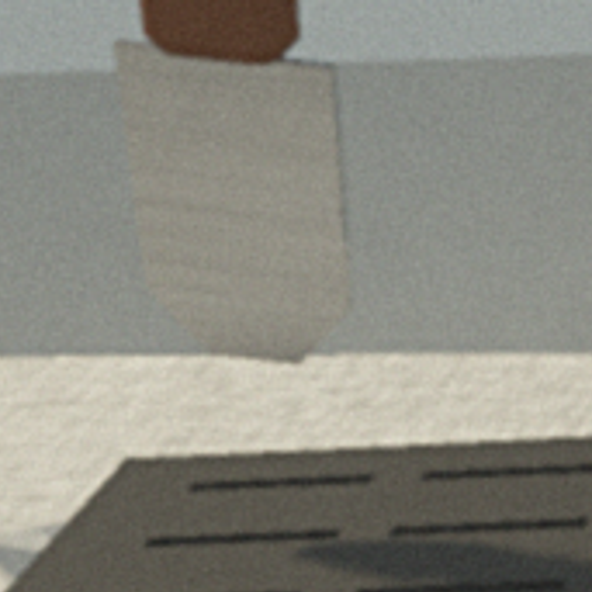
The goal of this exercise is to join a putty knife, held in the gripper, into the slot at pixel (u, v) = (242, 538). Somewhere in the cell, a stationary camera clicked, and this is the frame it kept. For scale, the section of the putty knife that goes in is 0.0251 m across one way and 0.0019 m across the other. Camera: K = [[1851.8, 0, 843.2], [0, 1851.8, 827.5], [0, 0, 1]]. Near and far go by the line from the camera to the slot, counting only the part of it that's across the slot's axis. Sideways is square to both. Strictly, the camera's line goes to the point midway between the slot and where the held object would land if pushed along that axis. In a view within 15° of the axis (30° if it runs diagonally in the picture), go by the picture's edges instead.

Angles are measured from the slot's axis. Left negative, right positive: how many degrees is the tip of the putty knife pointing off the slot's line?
-7°

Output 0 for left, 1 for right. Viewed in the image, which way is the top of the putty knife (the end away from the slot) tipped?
1

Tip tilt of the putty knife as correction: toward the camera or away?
As correction, the tip should be tilted 6° toward the camera.

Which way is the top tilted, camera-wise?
Toward the camera.

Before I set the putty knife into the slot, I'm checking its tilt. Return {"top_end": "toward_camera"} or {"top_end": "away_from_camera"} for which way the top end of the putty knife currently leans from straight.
{"top_end": "toward_camera"}

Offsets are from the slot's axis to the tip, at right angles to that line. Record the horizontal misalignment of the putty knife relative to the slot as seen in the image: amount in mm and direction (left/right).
7.3 mm right
